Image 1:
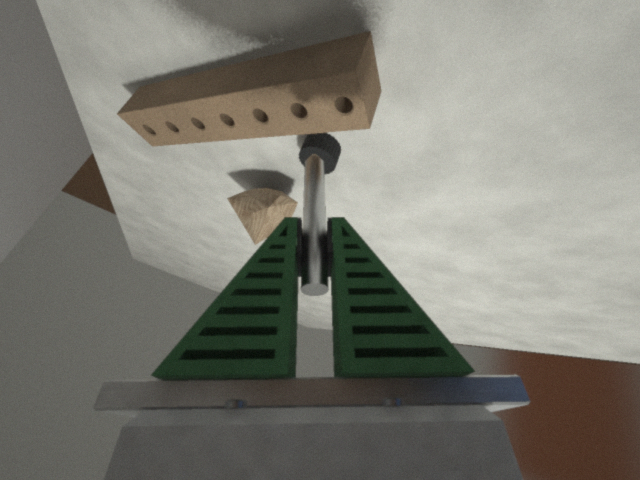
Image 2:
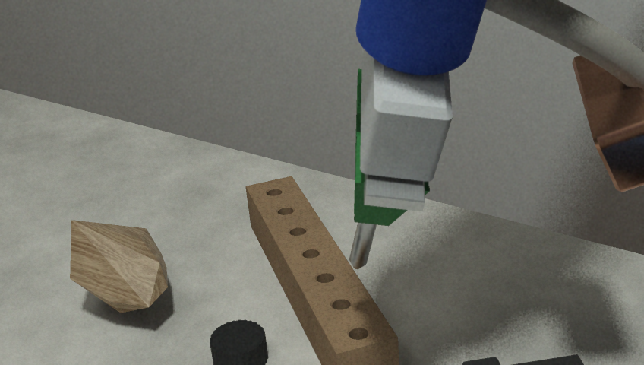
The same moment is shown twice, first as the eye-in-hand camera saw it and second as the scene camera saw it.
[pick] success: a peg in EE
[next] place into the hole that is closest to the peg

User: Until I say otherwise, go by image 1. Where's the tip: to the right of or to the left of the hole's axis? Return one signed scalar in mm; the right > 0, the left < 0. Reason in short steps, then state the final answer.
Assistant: Tip at (314, 157), hole at (343, 106)
Gap along the axis ≈ 38.2 mm
Pushed straight in, it lands at (336, 102)
Its miss has a component of 7.8 px to the left
Scale that way ≈ 1.91 px/mm
Offset = 7.8 / 1.91 = 4.1 mm
Final answer: -4.1
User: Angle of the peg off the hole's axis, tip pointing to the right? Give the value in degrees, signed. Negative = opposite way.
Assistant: -14
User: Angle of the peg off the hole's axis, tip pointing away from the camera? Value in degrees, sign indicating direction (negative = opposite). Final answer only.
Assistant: 17
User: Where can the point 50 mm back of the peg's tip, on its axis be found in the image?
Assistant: (314, 243)
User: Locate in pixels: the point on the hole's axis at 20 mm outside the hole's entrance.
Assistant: (332, 133)
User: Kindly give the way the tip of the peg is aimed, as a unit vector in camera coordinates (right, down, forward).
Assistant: [-0.01, -0.80, 0.60]
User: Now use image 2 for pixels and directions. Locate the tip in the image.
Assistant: (356, 266)
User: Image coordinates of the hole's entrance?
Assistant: (358, 332)
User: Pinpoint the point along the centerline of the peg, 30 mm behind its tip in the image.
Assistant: (366, 227)
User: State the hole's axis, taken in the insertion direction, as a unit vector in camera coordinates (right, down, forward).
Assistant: [0.08, 0.88, 0.47]
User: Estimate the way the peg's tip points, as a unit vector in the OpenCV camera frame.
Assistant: [-0.12, 0.68, 0.72]
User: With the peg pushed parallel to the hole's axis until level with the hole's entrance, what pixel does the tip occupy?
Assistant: (361, 327)
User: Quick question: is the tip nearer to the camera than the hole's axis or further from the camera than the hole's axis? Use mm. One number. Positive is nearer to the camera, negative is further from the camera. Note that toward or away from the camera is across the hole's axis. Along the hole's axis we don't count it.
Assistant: -3.8
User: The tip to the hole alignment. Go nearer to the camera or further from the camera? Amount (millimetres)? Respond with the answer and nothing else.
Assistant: Nearer, 3.8 mm
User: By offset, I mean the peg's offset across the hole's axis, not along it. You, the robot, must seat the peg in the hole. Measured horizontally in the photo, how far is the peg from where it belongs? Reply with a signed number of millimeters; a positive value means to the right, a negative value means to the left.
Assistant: +1.4 mm
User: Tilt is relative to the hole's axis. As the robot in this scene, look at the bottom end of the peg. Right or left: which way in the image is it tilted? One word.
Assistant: left
